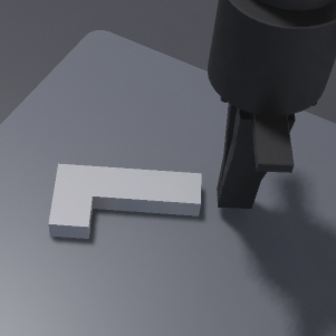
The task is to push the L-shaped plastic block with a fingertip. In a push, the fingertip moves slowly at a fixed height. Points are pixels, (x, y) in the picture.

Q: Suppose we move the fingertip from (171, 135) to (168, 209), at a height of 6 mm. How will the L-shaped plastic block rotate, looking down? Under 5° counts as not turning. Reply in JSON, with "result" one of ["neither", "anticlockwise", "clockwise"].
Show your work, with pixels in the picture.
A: In the picture, it goes mostly down.
The center of mass is at (116, 195).
The push's line passes right of the center of mass.
Pushing down, right of the center of mass, turns it clockwise.
Answer: {"result": "clockwise"}
